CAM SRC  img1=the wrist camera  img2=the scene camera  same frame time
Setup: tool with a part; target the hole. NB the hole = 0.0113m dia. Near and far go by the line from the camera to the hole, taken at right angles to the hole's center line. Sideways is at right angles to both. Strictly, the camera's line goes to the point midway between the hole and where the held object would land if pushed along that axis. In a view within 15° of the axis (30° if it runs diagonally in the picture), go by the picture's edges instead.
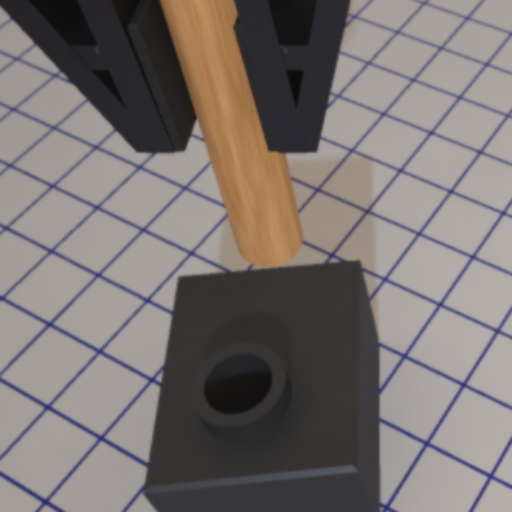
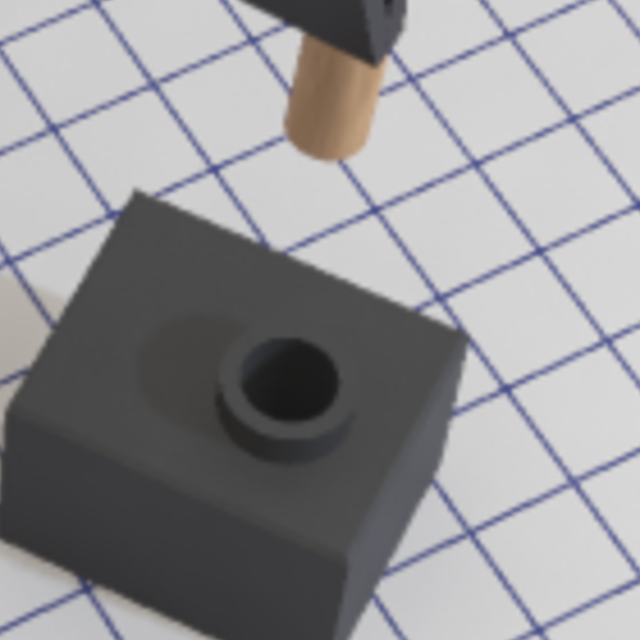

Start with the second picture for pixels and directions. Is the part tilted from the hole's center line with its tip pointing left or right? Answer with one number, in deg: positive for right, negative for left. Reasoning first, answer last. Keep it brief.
Tip at x=326, y=127
10 mm back along its center line: x=339, y=71
If it were straight, that would be at x=335, y=74
The difference has a component of 3.4 px right
At about 9.42 px/mm, that's 3.4 / 9.42 = 0.4 mm
Its upper end leans asin(0.4 / 10) = 2° that way, so its tip points left
=> -2
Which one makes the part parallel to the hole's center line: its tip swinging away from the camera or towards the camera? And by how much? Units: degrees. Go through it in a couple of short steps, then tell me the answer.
Tip at x=326, y=127
10 mm back along its center line: x=339, y=71
If it were straight, that would be at x=335, y=74
The difference has a component of 3.6 px away from the camera
At about 7.59 px/mm, that's 3.6 / 7.59 = 0.5 mm
Its upper end leans asin(0.5 / 10) = 3° that way, so its tip points towards the camera
=> away, 3 degrees
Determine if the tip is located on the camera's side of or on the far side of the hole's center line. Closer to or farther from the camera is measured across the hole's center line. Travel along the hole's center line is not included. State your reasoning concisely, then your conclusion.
The second picture: tip at x=326, y=127, hole at x=289, y=379
The first picture: tip at x=270, y=240, hole at x=238, y=383
Let g be the gap along the axis, d the offset away from the second picture's camera, and s the offset to the right in the second picture
s ≈ -0.8 mm
In the second picture it looks 27.8 mm out along the axis: 0.53 g + 0.85 d = 27.8
In the first picture it looks 16.3 mm out along the axis: 0.54 g - 0.15 d - 0.83 s = 16.3
Solving: g = 32.4 mm, d = 12.5 mm
=> far side
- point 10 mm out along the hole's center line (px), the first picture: x=223, y=352
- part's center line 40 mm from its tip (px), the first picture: x=215, y=30
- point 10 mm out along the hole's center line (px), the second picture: x=297, y=333
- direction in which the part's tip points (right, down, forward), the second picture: [-0.03, 0.61, 0.79]
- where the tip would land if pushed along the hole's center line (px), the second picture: x=298, y=286
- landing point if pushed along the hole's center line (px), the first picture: x=310, y=354
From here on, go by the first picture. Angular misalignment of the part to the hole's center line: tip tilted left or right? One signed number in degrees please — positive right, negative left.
-2
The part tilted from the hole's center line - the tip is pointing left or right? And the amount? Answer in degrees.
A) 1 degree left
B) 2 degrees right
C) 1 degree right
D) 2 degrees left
D
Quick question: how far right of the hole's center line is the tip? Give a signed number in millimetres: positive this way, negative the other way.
12.6
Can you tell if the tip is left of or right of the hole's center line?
right
